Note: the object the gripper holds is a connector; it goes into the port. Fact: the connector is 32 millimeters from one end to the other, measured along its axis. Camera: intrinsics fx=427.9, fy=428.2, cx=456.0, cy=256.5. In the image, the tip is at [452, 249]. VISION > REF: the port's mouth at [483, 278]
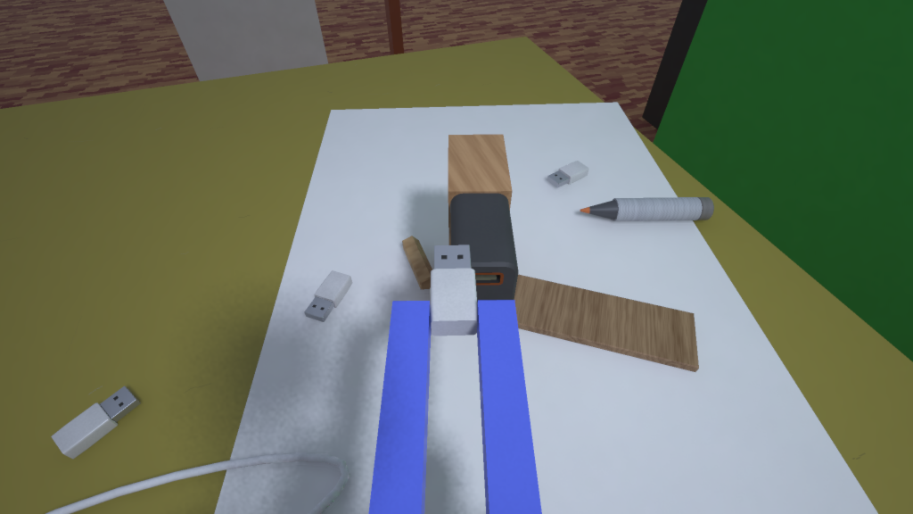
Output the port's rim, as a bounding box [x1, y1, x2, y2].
[467, 274, 500, 283]
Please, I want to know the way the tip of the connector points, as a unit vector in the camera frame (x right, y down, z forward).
[-0.03, -0.73, 0.68]
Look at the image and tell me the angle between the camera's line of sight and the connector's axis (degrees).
46
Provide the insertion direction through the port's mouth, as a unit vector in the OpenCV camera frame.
[-0.01, -0.73, 0.68]
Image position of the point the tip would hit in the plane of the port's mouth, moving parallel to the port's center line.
[452, 245]
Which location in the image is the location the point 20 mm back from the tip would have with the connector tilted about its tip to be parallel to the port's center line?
[452, 295]
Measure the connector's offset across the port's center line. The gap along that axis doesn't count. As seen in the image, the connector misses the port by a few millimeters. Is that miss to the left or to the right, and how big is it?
To the left, 11.0 mm
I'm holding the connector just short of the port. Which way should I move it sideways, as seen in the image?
Right.
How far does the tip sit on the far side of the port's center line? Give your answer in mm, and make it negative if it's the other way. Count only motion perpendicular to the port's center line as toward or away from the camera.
-18.4
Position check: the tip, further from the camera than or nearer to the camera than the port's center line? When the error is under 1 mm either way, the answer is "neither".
Nearer
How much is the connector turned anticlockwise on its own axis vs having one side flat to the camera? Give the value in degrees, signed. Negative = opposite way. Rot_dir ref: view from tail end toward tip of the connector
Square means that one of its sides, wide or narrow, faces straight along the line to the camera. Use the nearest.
-1
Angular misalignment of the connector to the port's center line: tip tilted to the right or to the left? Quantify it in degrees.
1° left
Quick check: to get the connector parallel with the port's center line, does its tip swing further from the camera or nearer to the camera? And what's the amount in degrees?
0°
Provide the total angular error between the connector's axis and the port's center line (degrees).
1
